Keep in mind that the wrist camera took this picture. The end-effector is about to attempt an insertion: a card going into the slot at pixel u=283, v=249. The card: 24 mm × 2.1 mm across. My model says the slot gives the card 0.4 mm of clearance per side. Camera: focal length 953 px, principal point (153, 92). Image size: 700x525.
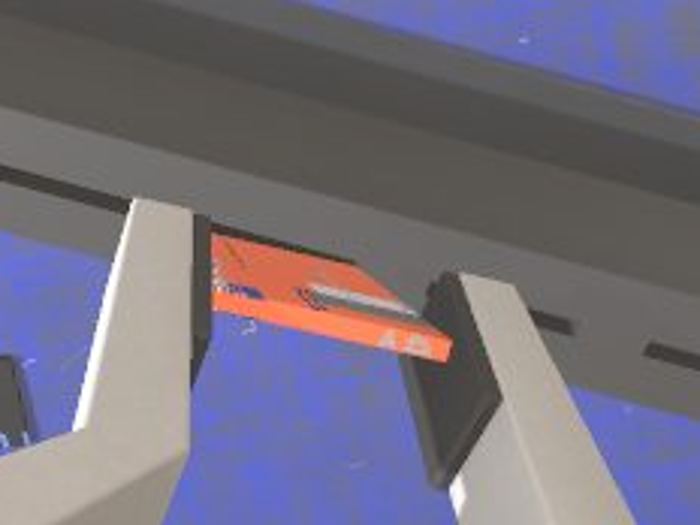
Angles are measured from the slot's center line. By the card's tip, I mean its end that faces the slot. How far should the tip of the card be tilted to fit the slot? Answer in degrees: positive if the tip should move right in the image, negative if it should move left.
+10.7°

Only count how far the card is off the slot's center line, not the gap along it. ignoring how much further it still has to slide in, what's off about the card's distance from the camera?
it's too close

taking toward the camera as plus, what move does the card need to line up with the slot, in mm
-14.8 mm

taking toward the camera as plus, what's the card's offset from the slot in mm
+14.8 mm

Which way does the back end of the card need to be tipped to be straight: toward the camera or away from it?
The back end needs to be tipped away from the camera.

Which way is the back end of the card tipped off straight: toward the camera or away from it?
The back end is tipped toward the camera.

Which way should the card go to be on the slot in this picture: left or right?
right

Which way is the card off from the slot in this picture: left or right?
left
